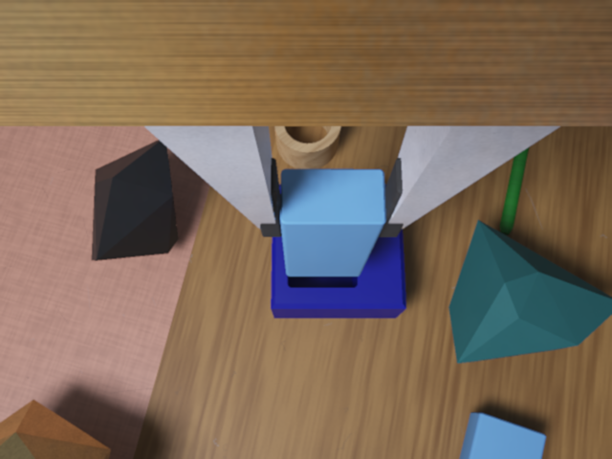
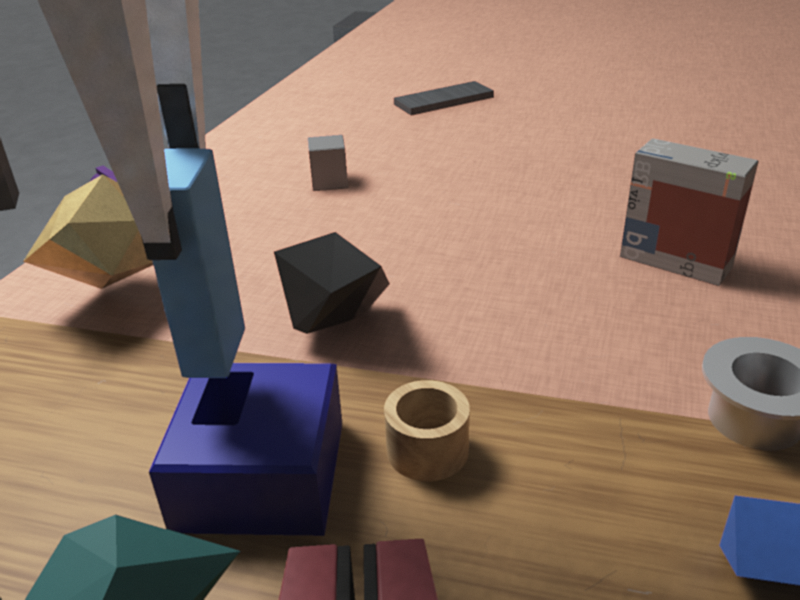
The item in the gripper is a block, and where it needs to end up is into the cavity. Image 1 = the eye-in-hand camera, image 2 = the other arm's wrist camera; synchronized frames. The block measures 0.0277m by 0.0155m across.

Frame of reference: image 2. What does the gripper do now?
It's lined up and straight, so push it straight in.
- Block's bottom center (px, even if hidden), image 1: (323, 256)
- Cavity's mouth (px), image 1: (322, 268)
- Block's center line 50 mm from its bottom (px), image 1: (329, 215)
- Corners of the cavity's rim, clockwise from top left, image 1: (287, 248), (356, 248), (357, 287), (287, 287)
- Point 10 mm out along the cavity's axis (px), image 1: (323, 262)
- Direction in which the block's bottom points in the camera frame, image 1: [-0.01, 0.28, 0.96]
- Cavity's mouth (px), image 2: (223, 397)
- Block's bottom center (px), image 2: (215, 352)
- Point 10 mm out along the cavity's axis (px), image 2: (219, 375)
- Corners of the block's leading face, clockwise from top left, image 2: (204, 328), (244, 328), (226, 377), (182, 377)
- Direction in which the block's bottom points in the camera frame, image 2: [0.03, 0.83, 0.56]
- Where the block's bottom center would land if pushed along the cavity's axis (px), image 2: (224, 396)
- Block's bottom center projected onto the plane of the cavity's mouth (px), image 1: (321, 267)
